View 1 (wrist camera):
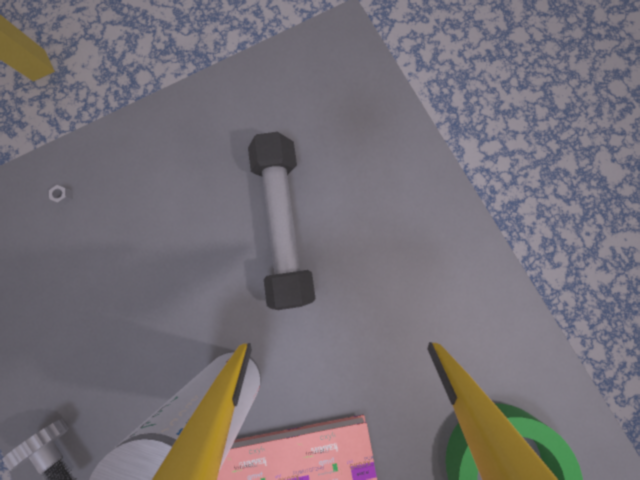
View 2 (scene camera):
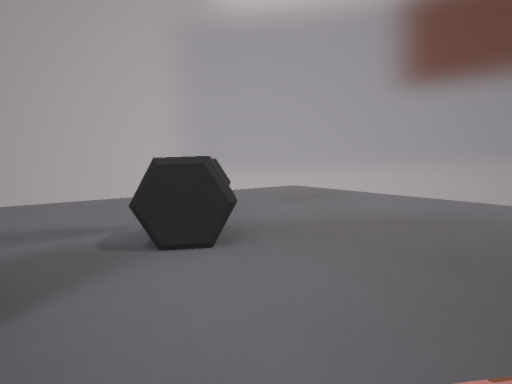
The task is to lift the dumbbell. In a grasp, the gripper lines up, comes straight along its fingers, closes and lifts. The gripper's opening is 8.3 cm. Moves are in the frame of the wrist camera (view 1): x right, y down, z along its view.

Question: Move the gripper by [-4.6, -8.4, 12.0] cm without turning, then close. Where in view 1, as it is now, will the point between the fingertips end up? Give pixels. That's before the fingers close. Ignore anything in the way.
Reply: [280, 203]

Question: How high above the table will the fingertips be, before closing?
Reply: 3.0 cm

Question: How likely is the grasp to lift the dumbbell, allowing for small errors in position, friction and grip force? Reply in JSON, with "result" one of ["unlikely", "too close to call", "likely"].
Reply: {"result": "unlikely"}
